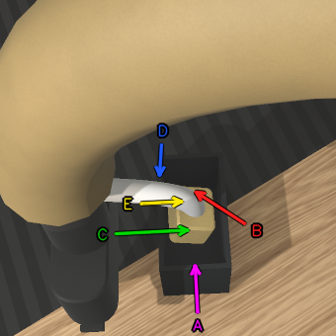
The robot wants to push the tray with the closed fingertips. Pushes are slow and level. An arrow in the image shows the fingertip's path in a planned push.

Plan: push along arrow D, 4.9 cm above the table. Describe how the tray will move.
It slides, and turns counterclockwise by about 10° (seen from above).
